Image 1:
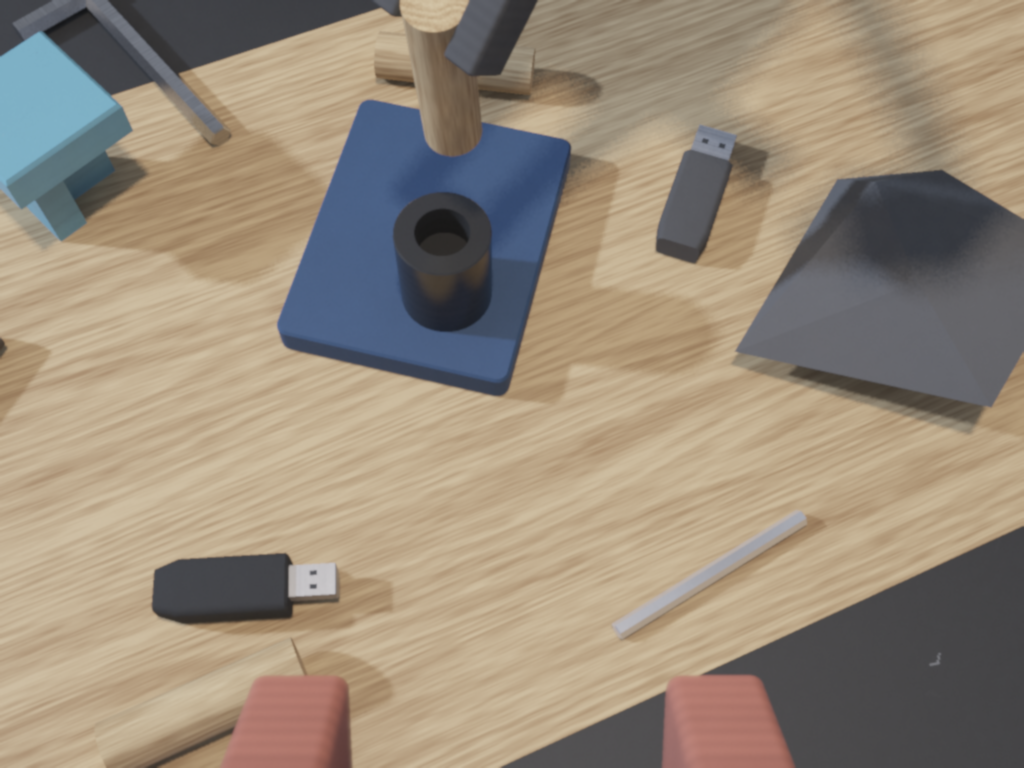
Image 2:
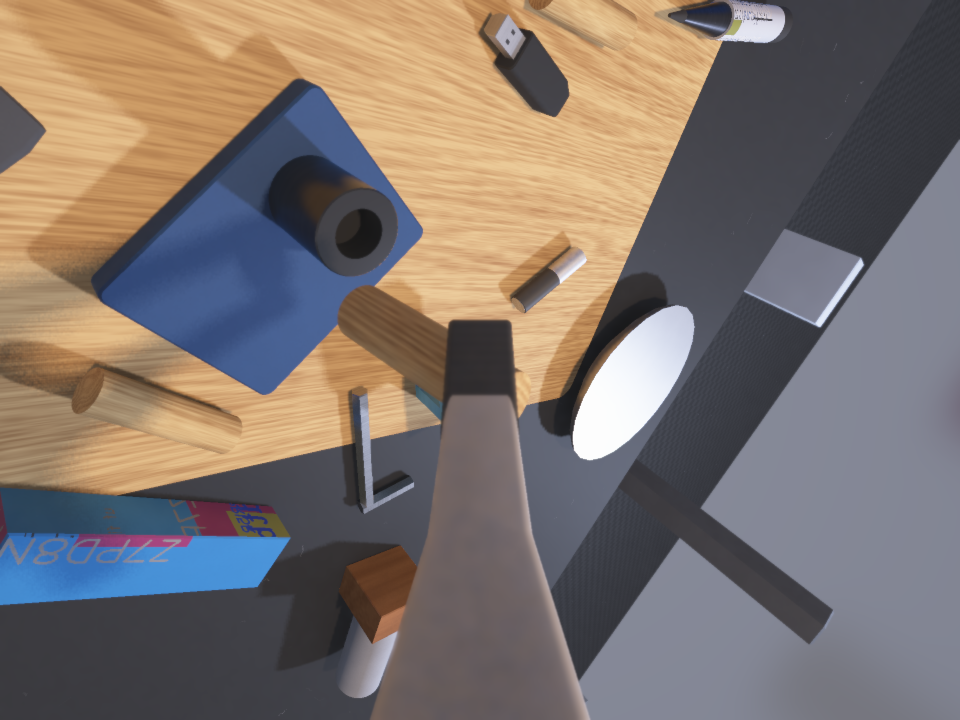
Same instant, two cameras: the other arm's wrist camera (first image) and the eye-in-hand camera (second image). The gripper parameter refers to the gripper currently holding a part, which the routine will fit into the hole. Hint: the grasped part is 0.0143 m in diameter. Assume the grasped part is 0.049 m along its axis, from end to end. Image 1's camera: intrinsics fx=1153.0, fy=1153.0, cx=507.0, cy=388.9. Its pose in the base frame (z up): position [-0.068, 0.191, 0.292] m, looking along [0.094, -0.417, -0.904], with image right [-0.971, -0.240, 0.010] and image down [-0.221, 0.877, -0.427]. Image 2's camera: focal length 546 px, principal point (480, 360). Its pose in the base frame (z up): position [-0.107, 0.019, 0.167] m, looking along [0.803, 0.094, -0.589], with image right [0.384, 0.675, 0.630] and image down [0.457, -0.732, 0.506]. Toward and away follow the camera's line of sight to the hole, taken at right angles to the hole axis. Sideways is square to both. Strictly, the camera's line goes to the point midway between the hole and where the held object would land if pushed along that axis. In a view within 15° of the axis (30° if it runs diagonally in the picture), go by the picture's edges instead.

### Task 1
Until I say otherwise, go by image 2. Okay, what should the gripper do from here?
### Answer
Tilt the part's tail end 7° toward the bottom of the picture, pivoting on its tip. Shift the part 15.3 mm toward the top of the picture and 1.1 mm to the far side. Then slide it straight in.
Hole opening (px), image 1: (442, 232)
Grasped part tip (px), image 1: (453, 130)
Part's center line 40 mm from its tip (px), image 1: (438, 29)
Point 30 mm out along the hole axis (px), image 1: (436, 161)
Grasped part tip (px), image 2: (362, 312)
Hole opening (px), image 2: (359, 234)
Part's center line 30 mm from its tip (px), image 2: (443, 363)
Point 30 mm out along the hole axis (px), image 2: (421, 280)
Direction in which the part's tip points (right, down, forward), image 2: [-0.71, -0.42, 0.56]
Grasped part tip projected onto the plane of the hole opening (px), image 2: (321, 275)
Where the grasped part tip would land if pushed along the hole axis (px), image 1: (456, 184)
